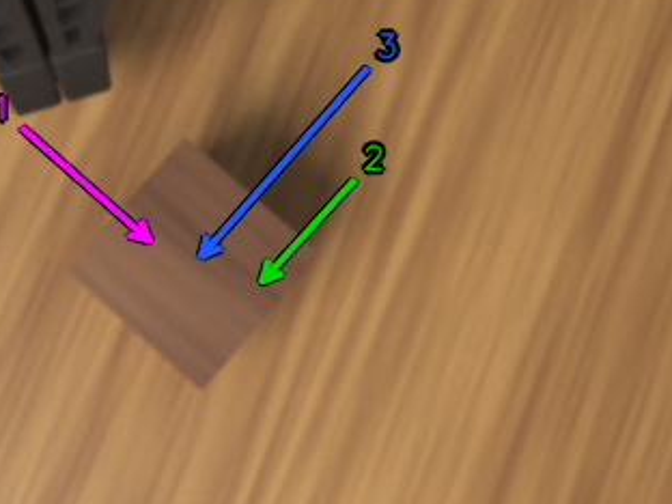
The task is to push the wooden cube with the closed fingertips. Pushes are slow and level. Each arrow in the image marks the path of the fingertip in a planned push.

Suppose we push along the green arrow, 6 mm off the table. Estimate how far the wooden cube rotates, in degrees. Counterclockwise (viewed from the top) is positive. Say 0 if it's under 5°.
-34
